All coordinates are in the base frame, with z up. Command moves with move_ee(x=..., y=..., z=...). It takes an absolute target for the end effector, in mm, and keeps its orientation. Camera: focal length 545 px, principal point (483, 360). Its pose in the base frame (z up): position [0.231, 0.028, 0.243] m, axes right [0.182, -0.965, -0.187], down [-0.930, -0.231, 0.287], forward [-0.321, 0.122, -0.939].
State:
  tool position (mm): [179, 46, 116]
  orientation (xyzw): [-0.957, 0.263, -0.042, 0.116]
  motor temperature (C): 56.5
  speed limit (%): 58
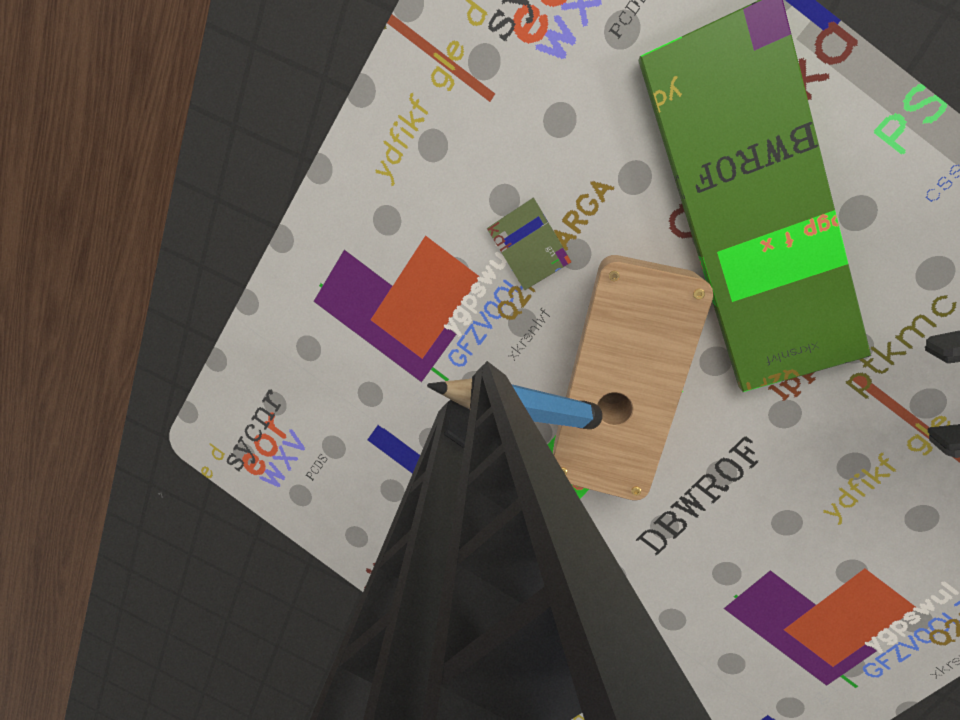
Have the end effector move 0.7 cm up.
move_ee(x=179, y=46, z=123)

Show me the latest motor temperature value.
56.5 C

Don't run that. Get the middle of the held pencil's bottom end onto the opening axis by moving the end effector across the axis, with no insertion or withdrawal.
move_ee(x=176, y=35, z=116)
